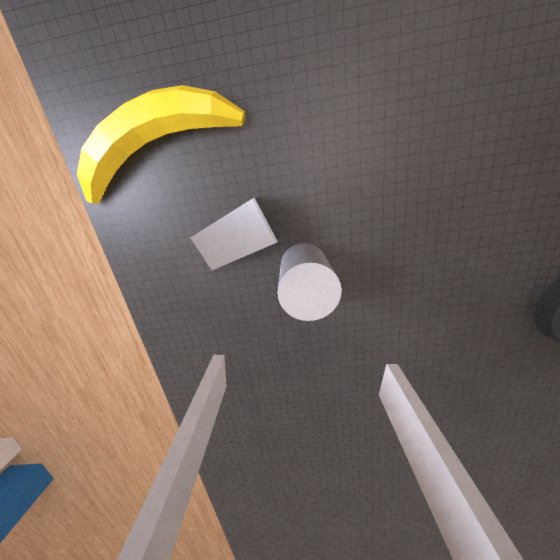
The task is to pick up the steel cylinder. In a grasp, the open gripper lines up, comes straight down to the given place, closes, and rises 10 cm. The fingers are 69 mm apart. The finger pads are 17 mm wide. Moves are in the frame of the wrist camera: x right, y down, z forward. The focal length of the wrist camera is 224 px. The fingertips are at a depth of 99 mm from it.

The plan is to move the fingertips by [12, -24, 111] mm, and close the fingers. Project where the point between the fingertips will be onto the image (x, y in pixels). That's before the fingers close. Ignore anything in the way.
[303, 299]

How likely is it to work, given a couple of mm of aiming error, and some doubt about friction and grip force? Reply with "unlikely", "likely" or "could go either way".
unlikely
